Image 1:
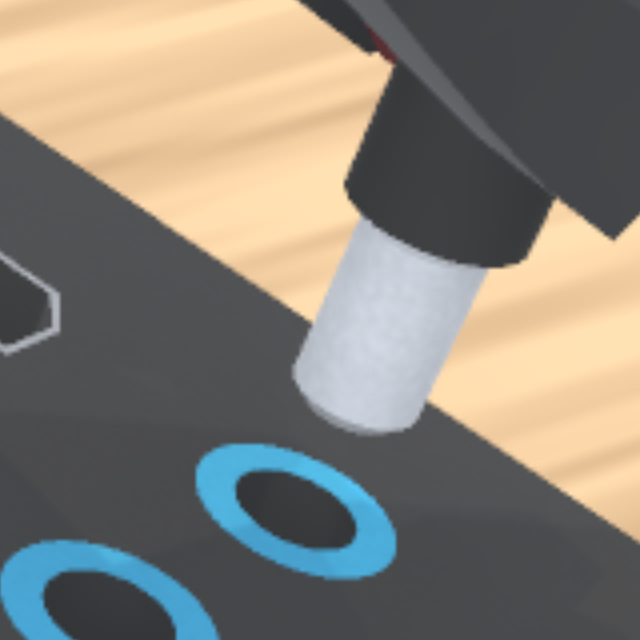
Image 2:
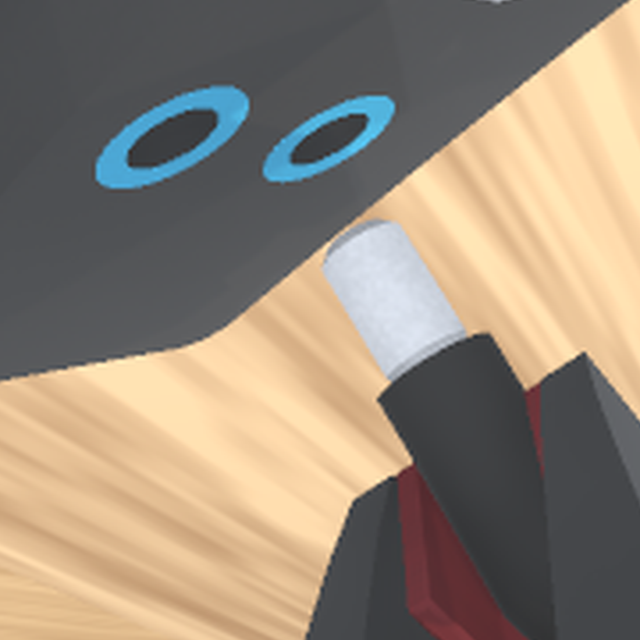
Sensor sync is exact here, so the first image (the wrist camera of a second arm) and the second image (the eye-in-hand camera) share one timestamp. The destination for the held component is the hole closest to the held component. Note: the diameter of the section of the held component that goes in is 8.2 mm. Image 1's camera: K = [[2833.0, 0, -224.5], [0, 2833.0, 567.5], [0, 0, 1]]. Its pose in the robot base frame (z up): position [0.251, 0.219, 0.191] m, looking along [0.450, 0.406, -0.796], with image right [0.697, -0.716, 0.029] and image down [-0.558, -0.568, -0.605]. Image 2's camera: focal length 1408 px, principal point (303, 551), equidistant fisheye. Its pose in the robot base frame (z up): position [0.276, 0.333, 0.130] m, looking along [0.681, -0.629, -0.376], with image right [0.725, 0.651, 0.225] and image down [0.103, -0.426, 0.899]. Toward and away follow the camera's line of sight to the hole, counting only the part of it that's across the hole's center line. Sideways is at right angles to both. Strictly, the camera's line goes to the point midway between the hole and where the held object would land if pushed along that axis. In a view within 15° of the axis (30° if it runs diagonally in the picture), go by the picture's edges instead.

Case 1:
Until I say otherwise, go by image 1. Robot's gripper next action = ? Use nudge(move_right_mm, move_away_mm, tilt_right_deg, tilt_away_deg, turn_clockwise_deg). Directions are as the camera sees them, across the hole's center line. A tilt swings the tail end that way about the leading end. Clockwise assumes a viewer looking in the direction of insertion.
nudge(-0.1, 3.2, 2, -1, 0)

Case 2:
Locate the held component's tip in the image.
(348, 407)

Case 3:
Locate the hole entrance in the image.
(295, 509)

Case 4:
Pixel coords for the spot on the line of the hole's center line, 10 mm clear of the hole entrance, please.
(357, 385)

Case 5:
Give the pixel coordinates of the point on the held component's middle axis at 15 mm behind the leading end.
(444, 199)

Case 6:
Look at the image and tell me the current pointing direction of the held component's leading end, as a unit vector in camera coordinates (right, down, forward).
[-0.26, 0.78, 0.56]

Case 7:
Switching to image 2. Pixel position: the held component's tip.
(354, 237)

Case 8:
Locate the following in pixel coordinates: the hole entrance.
(329, 139)

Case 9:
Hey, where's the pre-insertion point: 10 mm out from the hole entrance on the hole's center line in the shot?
(381, 228)

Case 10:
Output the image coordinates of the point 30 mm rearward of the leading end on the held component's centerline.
(528, 525)

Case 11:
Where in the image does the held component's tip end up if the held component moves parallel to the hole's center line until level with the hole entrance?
(301, 146)

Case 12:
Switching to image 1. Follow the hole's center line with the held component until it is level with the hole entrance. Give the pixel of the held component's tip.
(286, 533)
